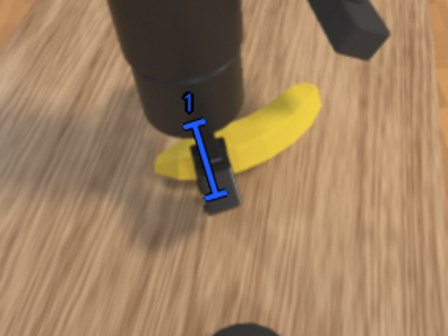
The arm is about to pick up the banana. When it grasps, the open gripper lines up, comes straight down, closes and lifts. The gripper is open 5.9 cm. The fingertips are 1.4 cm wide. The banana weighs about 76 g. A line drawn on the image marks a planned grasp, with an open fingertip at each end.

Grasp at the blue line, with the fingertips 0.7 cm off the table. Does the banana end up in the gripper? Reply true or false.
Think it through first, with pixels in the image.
Open fingertips: [194, 124] and [216, 195]
Way in: clear.
The fingers overlap it by 2.3 cm from their tips.
Width at the pads: 3.5 cm
Once gripped, the pads press on it about 5° from head-on.
Weight: about 76 g
Center of mass: [251, 135], 3.3 cm horizontally from the middle of where it's gripped
The pads can hold that.
Answer: true
